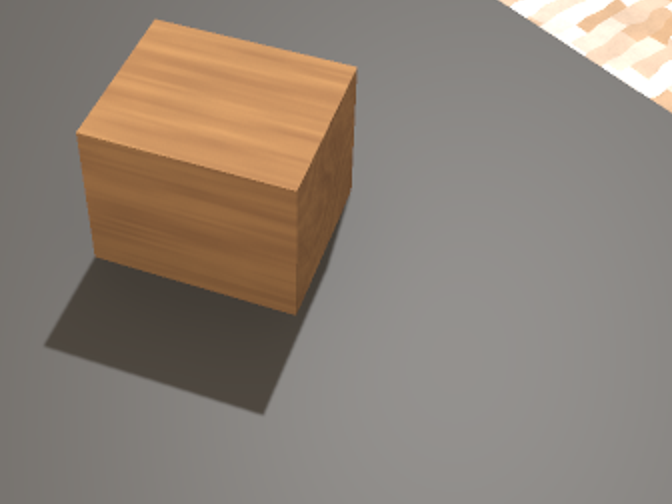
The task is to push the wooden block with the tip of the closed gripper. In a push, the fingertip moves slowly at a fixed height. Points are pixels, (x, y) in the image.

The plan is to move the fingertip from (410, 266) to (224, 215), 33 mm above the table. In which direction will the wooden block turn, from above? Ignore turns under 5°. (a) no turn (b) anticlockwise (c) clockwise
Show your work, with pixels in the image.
In the image, it goes mostly left.
The center of mass is at (223, 163). Projected to the push's height, it's at (223, 156).
The push's line passes below the center of mass.
Pushing left, below the center of mass, turns it clockwise.
Answer: c
